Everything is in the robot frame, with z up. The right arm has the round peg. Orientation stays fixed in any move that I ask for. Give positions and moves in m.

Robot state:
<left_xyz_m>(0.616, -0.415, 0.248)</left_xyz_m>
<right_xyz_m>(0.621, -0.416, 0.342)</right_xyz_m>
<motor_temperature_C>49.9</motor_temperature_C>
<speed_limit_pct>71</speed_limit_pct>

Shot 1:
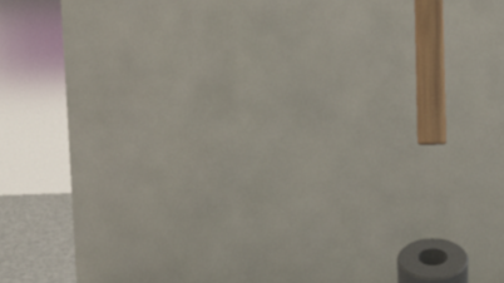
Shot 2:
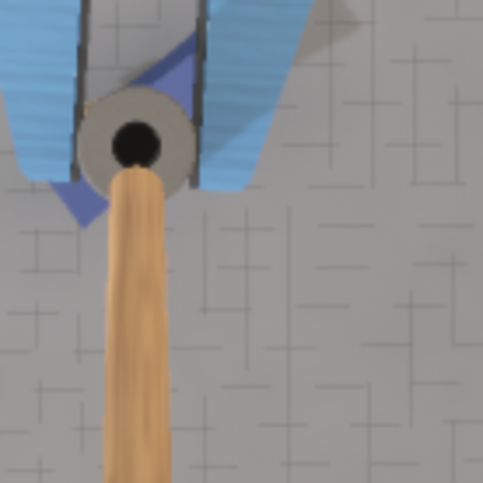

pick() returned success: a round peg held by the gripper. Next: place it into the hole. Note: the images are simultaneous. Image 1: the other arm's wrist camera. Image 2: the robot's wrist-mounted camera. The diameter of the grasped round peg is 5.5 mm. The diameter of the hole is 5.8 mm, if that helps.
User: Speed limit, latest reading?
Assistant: 71%
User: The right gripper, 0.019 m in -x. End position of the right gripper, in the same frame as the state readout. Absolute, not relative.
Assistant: (0.602, -0.416, 0.342)
